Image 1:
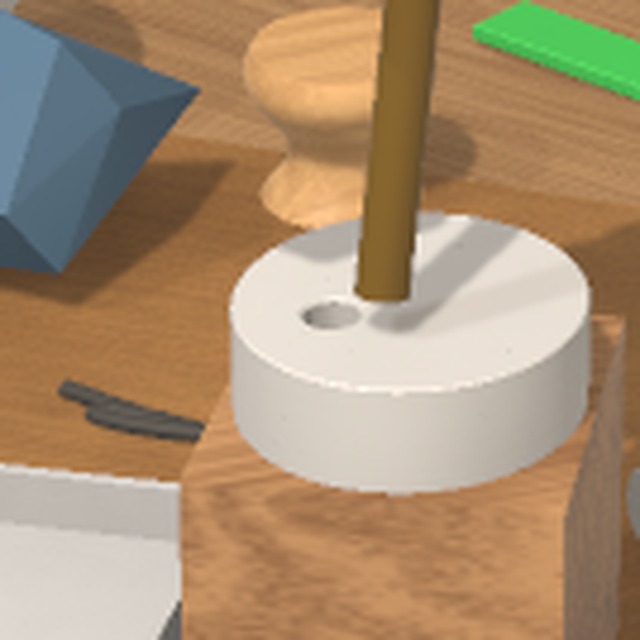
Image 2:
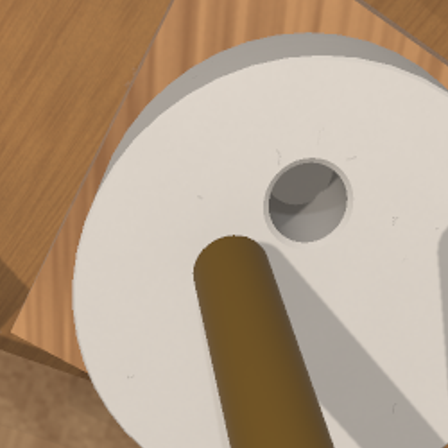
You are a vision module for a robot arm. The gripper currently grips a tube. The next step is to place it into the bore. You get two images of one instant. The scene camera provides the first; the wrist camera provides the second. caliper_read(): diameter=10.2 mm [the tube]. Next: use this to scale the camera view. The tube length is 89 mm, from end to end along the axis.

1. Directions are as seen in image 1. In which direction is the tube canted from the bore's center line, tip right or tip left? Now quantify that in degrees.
Left, 6°
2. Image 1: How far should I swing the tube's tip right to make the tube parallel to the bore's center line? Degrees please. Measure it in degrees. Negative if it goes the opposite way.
6
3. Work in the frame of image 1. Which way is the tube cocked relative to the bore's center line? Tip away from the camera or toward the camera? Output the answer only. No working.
Toward
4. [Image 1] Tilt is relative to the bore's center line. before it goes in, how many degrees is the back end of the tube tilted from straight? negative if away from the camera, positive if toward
-10°
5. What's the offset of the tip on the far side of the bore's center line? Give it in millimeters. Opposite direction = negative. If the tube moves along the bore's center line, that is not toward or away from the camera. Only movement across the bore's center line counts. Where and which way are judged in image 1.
-8
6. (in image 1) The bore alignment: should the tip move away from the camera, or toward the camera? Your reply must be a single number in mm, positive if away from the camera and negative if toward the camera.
8
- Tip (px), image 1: (382, 294)
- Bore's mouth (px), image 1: (332, 312)
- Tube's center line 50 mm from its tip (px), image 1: (409, 32)
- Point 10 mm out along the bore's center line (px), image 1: (331, 265)
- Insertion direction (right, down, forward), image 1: [-0.06, 0.93, 0.37]
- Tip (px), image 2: (231, 271)
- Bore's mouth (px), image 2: (308, 205)
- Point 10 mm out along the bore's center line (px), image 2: (314, 228)
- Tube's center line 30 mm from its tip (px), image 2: (269, 408)
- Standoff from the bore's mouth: 8 mm
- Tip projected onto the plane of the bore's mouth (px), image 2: (230, 251)
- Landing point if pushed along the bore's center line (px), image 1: (382, 332)
